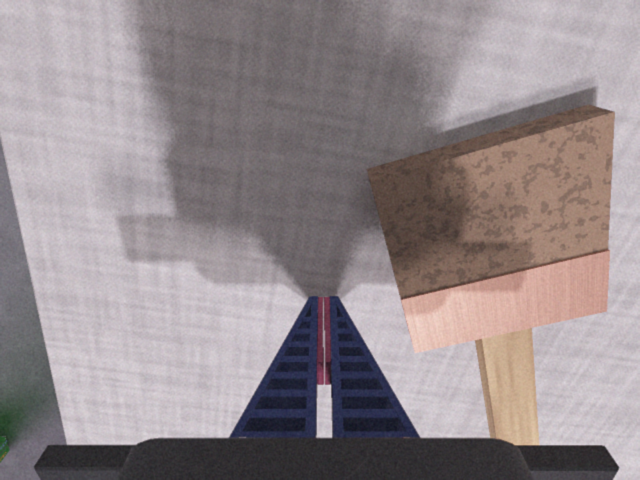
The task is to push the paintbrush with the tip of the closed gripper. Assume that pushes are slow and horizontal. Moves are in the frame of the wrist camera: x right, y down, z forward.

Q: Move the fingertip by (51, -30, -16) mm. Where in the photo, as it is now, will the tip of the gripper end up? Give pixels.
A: (479, 225)

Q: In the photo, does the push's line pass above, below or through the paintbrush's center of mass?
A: Above it

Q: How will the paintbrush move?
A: It slides, and turns clockwise by about 20° (seen from above).

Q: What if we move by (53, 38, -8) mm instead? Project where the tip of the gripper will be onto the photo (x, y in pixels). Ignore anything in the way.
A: (475, 418)

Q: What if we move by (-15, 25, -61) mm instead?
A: (256, 472)
